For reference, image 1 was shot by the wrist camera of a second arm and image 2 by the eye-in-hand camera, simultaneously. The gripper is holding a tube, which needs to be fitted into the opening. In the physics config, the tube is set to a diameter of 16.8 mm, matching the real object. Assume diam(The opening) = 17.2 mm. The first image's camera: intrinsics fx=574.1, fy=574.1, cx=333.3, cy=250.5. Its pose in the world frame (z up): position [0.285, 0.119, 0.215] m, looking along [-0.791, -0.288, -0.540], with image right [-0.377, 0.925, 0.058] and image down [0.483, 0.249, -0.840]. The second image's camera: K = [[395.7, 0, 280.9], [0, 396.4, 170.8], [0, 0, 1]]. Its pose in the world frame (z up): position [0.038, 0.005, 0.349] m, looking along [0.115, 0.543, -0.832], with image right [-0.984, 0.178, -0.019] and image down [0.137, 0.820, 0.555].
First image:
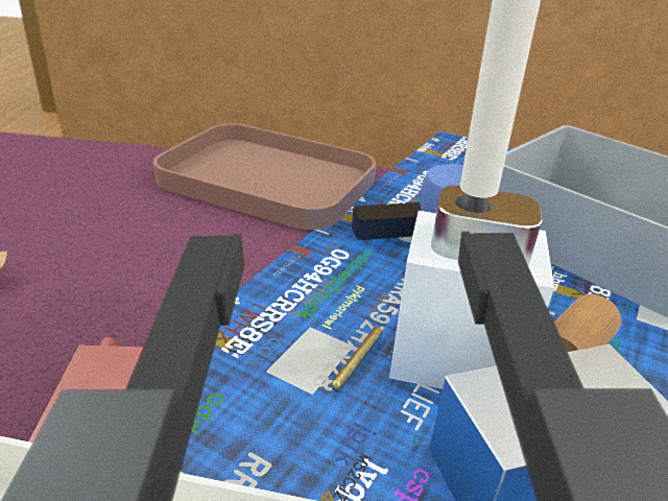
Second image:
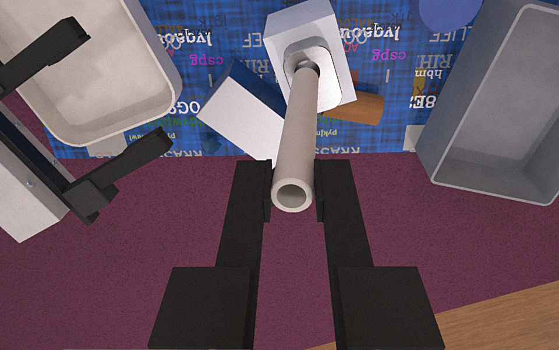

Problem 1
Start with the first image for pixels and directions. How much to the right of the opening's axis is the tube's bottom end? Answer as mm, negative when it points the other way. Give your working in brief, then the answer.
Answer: Tip at (479, 187), opening at (473, 203)
Gap along the axis ≈ 9.0 mm
Pushed straight in, it lands at (475, 205)
Its miss has a component of 2.3 px right
Scale that way ≈ 2.25 px/mm
Offset = 2.3 / 2.25 = 1.0 mm
Answer: 1.0
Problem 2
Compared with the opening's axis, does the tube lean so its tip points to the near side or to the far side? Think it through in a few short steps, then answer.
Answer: If it were straight, the tube would be seen about 65° from end-on
It's seen about 61° from end-on
Its rear end leans 65 - 61 = 4° to the near side, so its tip points to the far side
Answer: Far side
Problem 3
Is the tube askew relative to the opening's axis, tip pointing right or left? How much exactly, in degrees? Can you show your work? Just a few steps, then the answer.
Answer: Tip at (479, 187)
50 mm back along its center line: (500, 77)
If it were straight, that would be at (503, 75)
The difference has a component of 2.0 px left
At about 2.59 px/mm, that's 2.0 / 2.59 = 0.8 mm
Its rear end leans asin(0.8 / 50) = 1° that way, so its tip points right
Answer: Right, 1°
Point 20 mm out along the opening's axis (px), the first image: (481, 163)
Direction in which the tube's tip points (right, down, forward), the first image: [-0.02, 0.80, 0.60]
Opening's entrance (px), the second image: (307, 73)
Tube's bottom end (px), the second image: (305, 80)
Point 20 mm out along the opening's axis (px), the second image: (308, 84)
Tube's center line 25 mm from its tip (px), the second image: (303, 95)
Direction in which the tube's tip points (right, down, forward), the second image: [0.10, -0.56, 0.83]
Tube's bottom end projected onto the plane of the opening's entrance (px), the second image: (305, 75)
